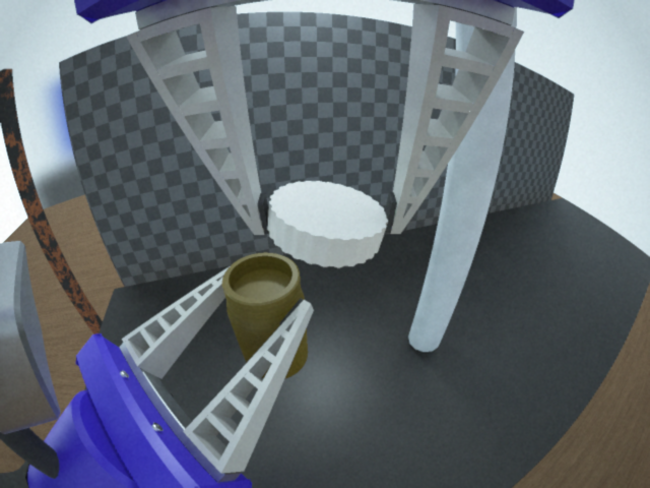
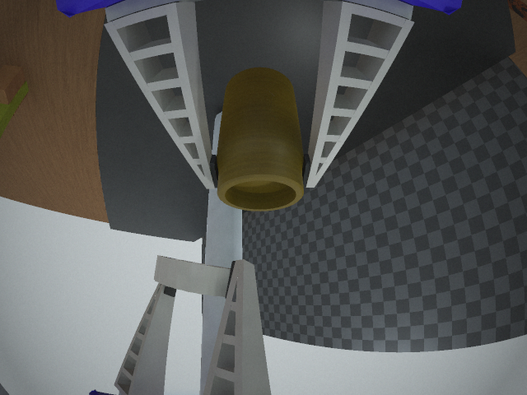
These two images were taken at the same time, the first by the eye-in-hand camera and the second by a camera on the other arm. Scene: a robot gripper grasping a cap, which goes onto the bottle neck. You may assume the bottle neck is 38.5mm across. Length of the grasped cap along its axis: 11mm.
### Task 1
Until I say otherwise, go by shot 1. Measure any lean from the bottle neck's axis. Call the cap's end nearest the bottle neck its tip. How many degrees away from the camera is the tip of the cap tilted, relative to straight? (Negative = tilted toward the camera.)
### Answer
2°
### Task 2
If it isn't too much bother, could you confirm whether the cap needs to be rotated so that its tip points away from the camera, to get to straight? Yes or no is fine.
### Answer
No
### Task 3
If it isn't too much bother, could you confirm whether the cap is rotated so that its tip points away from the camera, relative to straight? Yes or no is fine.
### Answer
Yes
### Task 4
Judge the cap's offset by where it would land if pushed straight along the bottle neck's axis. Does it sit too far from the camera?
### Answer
No.
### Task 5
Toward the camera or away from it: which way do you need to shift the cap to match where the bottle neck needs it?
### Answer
Away
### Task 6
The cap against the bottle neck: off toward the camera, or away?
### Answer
toward the camera
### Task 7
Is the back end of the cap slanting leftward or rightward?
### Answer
It slants rightward.
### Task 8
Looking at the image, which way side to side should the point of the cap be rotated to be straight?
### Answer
Right
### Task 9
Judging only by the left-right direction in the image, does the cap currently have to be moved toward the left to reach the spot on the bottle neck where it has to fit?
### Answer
Yes
